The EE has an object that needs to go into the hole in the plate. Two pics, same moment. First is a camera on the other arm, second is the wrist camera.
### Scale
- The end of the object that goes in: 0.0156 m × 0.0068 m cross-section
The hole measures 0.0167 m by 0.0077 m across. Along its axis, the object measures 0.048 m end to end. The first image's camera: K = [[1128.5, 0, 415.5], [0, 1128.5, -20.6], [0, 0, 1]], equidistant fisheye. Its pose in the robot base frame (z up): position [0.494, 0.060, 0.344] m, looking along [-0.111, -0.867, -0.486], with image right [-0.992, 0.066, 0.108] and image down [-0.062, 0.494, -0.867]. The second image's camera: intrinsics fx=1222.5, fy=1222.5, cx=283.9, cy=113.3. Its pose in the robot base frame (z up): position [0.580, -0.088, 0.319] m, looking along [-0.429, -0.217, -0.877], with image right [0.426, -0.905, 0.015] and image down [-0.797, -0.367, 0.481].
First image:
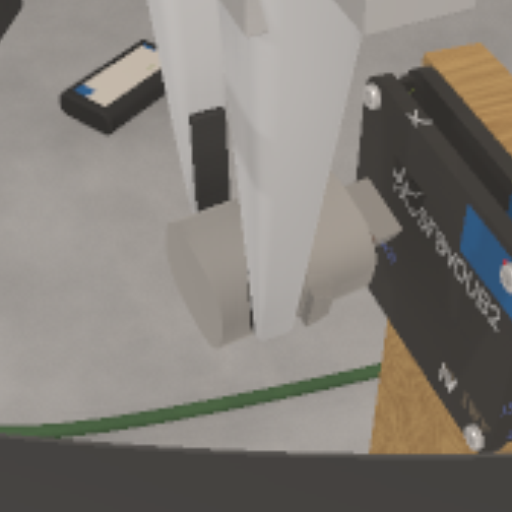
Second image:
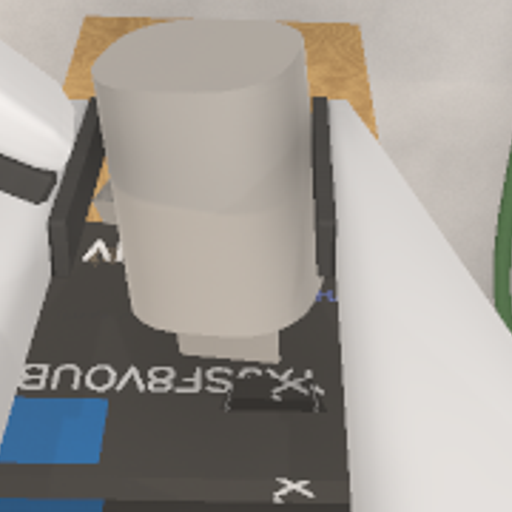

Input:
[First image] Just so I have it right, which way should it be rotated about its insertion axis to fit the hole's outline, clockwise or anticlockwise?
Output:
Anticlockwise
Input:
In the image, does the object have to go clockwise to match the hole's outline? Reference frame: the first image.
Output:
No.
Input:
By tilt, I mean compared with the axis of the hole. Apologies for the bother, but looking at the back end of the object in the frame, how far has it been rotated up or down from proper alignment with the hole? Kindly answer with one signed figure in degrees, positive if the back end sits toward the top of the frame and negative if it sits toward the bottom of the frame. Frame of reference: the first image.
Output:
-8°
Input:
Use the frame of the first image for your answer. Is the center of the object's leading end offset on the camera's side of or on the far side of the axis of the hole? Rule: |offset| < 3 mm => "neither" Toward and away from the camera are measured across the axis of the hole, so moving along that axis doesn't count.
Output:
Camera's side
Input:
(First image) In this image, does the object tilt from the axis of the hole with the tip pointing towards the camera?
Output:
No
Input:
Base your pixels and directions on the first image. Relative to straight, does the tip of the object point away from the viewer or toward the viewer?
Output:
away
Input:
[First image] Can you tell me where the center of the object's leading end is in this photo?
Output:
(383, 211)
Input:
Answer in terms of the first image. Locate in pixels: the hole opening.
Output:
(407, 187)
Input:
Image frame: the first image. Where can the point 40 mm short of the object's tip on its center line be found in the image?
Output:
(226, 273)
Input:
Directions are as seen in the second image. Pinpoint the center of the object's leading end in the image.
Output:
(236, 346)
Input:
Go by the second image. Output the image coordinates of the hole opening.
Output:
(272, 394)
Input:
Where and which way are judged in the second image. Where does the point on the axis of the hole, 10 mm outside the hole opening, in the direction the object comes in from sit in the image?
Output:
(274, 343)
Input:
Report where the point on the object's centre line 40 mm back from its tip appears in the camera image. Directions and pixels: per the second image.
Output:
(205, 107)
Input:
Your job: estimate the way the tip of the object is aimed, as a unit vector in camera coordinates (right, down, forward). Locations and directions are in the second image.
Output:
[0.09, 0.90, 0.42]
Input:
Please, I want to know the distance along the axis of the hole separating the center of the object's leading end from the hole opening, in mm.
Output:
9.2 mm
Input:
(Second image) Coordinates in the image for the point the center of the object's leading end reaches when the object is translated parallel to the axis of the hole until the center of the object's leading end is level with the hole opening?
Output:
(235, 392)
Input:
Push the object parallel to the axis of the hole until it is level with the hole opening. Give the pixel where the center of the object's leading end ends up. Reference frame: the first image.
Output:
(418, 202)
